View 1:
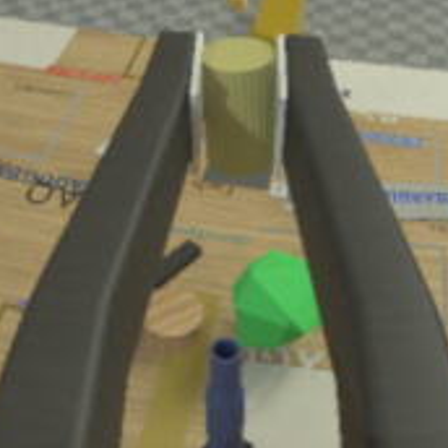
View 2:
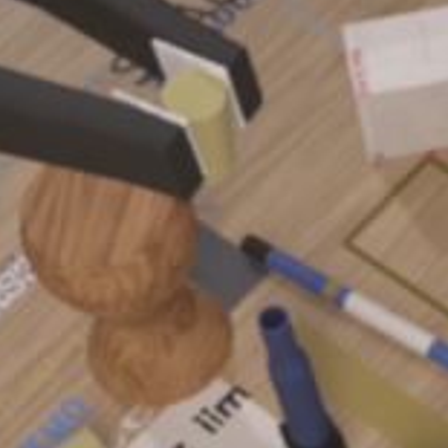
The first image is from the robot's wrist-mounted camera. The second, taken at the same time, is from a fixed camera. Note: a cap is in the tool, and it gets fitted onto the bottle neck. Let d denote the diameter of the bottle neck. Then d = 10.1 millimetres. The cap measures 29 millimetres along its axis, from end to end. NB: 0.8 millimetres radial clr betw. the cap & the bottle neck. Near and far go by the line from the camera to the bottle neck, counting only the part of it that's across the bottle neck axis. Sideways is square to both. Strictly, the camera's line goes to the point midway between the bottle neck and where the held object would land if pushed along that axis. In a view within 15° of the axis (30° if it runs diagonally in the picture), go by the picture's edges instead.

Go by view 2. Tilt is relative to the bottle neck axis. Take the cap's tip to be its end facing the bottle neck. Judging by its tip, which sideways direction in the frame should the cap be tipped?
Right
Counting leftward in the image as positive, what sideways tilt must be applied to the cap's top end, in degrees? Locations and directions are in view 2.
6°
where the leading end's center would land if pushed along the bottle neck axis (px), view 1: (235, 354)
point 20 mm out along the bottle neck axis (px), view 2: (261, 284)
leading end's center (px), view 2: (204, 160)
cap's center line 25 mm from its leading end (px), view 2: (195, 103)
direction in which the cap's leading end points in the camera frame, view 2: [-0.07, 0.44, 0.89]
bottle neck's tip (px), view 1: (225, 349)
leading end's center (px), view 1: (240, 156)
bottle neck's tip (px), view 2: (272, 318)
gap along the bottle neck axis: 87 mm
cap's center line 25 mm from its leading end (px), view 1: (237, 67)
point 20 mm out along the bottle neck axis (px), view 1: (225, 313)
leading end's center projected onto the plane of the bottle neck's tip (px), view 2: (261, 324)
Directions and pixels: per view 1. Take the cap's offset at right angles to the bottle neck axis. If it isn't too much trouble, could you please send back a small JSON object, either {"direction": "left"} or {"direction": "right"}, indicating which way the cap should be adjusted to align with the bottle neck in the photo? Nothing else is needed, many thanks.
{"direction": "left"}
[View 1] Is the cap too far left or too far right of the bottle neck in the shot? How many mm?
Right, 3 mm
